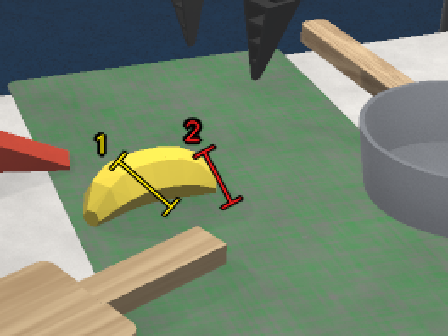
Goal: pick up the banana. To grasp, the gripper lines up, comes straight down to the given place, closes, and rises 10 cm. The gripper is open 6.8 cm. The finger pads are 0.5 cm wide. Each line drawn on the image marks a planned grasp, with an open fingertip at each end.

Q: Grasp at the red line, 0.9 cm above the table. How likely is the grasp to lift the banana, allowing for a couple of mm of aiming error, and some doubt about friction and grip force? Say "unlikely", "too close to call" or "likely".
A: unlikely
